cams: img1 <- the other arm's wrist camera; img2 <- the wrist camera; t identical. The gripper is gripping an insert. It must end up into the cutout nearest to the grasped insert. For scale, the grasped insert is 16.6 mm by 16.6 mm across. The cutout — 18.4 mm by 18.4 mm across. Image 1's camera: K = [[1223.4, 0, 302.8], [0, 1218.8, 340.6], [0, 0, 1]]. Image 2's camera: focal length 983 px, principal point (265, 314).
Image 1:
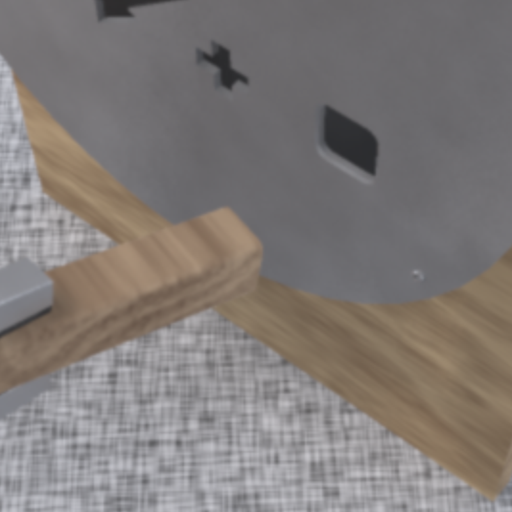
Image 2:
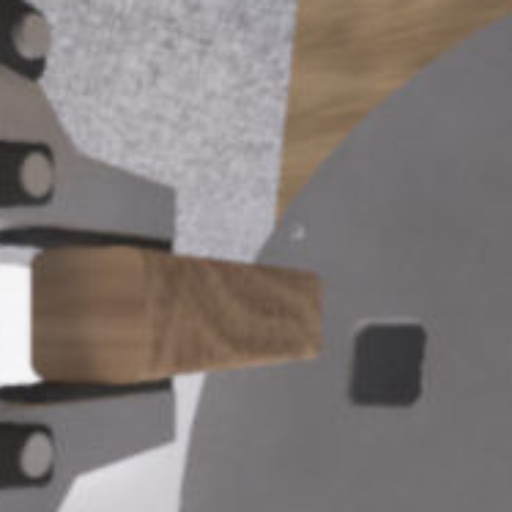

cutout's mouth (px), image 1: (345, 145)
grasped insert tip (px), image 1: (239, 249)
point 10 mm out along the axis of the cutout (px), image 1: (321, 167)
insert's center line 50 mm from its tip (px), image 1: (53, 319)
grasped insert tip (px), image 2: (279, 314)
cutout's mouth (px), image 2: (384, 362)
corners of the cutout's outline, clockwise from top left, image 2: (352, 323), (424, 321), (418, 404), (345, 402)
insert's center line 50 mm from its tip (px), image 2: (160, 314)
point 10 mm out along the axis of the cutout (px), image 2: (362, 354)
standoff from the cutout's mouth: 42 mm
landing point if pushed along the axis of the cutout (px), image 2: (384, 354)
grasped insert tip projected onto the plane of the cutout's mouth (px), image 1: (346, 150)

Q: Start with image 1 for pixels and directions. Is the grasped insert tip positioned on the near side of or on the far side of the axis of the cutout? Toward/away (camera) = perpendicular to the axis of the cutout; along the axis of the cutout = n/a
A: far side

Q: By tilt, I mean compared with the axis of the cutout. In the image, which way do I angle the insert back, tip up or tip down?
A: Tip up

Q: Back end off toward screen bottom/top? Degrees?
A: Toward screen top, 19°

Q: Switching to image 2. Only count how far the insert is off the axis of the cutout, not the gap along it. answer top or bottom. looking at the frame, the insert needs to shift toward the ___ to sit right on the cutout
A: bottom

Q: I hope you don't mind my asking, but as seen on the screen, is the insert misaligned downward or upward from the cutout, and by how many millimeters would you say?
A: Upward, 2 mm
